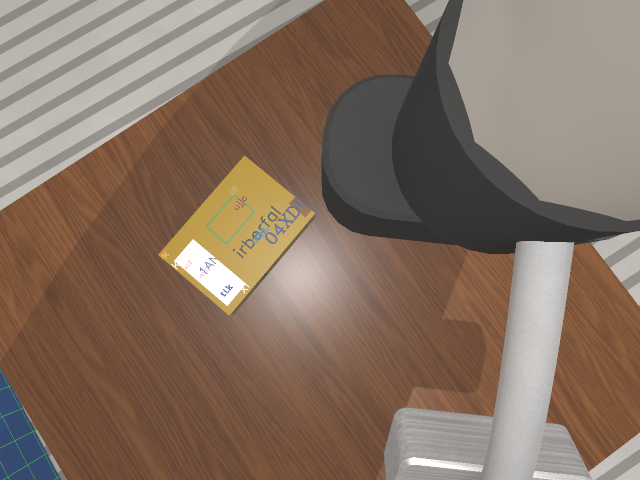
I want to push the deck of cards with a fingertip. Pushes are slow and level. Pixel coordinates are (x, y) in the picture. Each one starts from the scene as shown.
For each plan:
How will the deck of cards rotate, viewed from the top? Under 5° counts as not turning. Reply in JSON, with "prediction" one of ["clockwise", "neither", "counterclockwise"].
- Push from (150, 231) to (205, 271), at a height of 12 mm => {"prediction": "counterclockwise"}
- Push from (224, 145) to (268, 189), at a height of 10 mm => {"prediction": "clockwise"}
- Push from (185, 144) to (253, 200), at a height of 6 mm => {"prediction": "clockwise"}
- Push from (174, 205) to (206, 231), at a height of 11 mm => {"prediction": "counterclockwise"}
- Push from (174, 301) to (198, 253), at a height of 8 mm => {"prediction": "clockwise"}
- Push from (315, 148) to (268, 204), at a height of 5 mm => {"prediction": "neither"}
